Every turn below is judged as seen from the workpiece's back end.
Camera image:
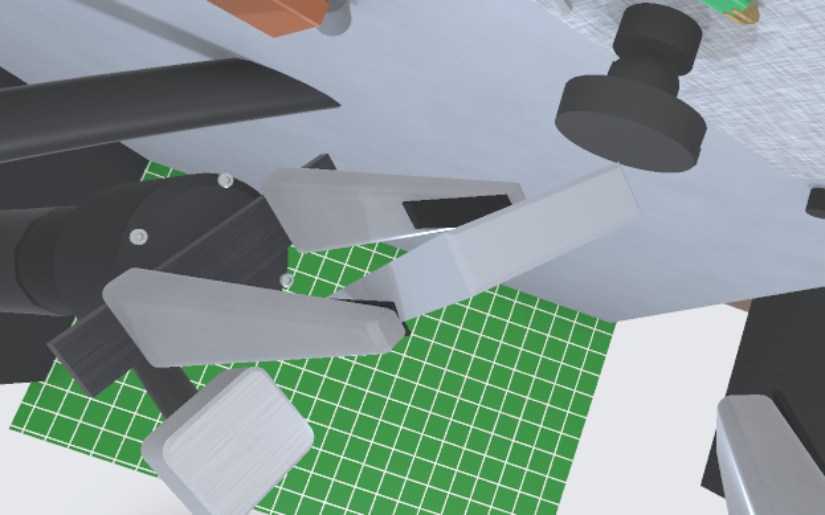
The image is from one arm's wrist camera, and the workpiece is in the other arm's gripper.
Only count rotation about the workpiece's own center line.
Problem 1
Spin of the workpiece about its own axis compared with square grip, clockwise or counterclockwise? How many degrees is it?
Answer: Counterclockwise, 18 degrees
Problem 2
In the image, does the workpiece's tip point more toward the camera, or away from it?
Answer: Toward
